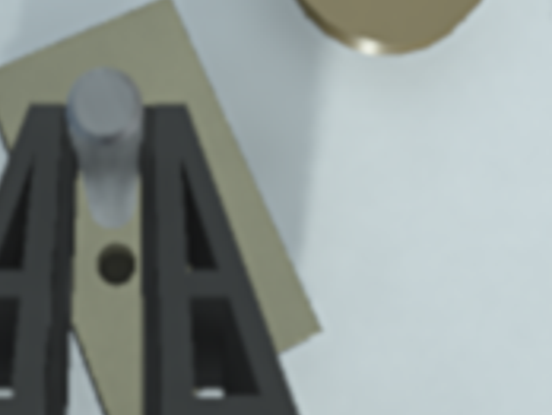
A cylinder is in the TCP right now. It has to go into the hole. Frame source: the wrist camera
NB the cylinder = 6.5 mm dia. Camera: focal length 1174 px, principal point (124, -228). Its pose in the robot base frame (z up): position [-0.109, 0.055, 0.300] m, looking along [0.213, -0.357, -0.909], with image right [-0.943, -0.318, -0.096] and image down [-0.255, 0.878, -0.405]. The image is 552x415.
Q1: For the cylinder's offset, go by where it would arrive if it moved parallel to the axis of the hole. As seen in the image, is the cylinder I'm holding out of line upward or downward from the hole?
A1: upward

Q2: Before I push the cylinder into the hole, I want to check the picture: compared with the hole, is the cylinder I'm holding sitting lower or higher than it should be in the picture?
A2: higher

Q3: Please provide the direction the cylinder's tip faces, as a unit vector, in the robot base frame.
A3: [0.08, 0.07, -0.99]

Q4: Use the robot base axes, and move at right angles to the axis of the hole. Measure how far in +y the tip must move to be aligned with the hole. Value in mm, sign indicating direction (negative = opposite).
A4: +3.3

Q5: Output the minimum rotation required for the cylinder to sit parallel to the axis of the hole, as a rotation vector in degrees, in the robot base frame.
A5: [0, 0, 0]

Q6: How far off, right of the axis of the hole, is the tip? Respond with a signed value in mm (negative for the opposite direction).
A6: -0.2

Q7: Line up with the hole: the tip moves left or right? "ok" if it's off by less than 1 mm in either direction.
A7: ok

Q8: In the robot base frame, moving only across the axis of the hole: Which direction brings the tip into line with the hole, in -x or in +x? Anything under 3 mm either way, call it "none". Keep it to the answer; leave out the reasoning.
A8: none
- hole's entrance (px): (116, 264)
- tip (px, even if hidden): (112, 204)
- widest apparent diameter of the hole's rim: 44 px
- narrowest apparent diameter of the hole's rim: 40 px
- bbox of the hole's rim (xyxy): [96, 242, 136, 286]
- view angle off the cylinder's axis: 6°
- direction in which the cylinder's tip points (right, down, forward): [0.00, 0.44, 0.90]

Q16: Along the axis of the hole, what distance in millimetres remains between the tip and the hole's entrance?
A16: Can't tell exactly when looking along the axis: probably 57 to 82 mm. A look from the side would settle it.
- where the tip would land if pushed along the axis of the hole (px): (115, 244)
